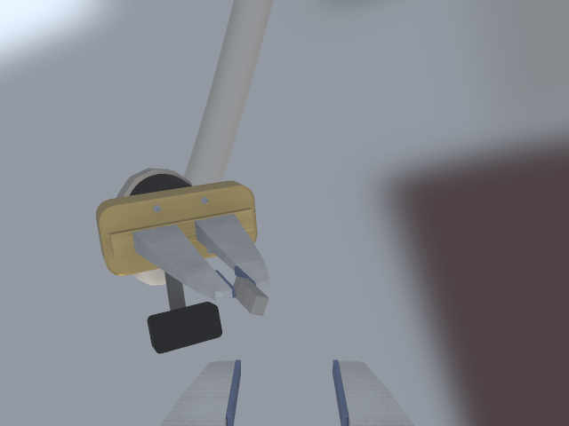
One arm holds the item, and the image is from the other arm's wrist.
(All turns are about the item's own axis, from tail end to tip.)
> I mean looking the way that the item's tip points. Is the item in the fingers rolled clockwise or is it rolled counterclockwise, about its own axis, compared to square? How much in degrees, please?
counterclockwise, 25.4°
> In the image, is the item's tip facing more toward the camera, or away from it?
toward
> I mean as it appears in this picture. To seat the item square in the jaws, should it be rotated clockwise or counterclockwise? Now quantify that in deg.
counterclockwise, 25.4°
